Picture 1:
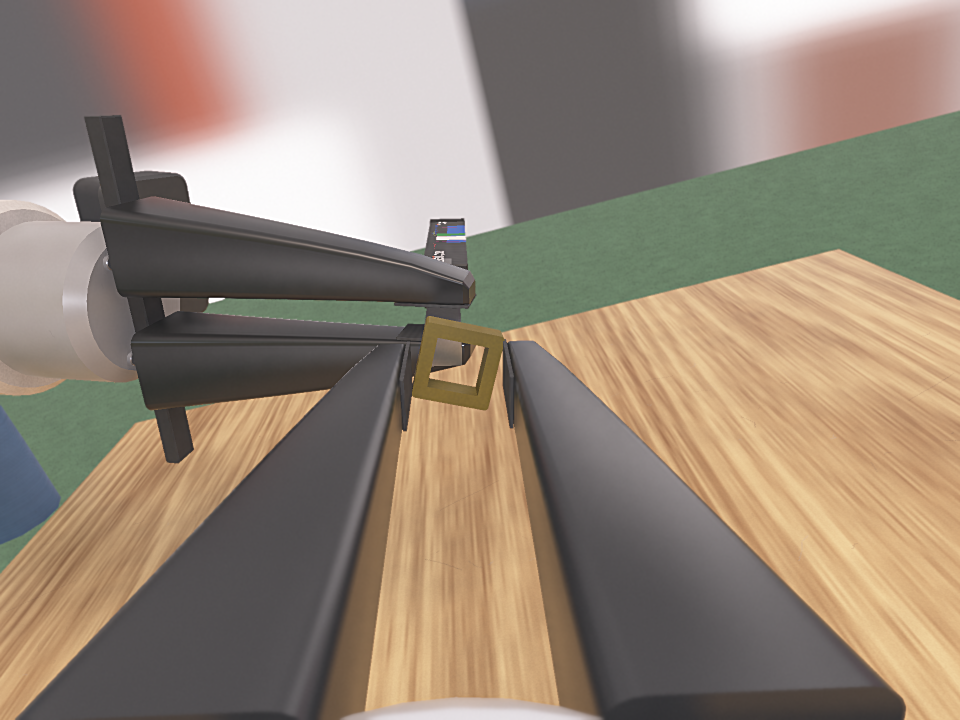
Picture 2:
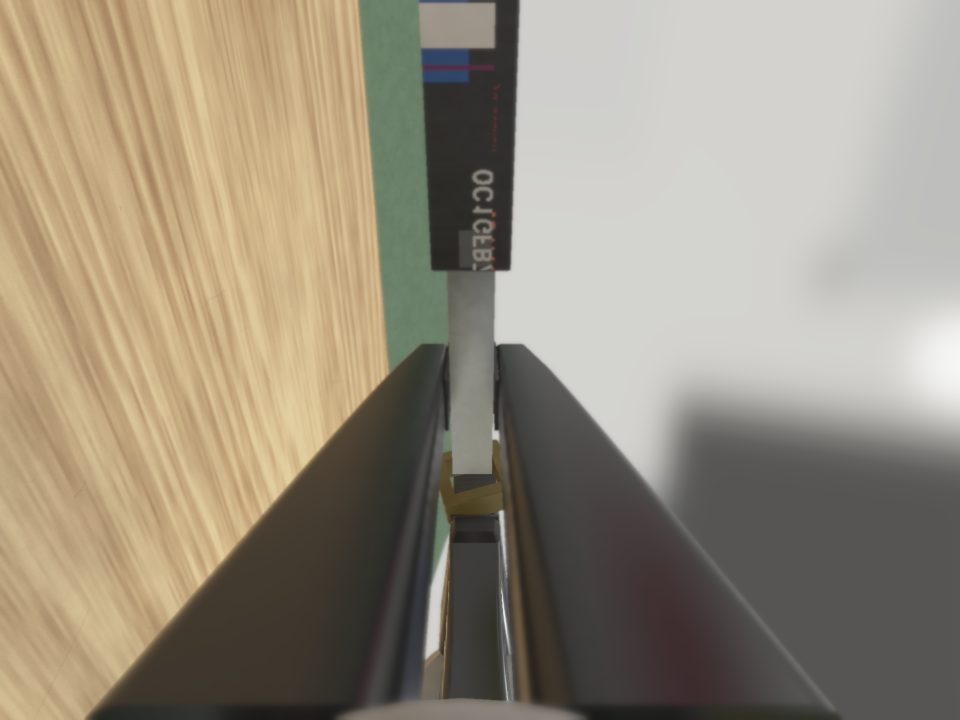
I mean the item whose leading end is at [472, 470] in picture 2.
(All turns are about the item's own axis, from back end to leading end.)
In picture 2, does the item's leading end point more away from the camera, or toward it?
Toward

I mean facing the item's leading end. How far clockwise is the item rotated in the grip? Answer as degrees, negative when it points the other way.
-14

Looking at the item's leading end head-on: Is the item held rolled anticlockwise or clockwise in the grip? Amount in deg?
14° anticlockwise
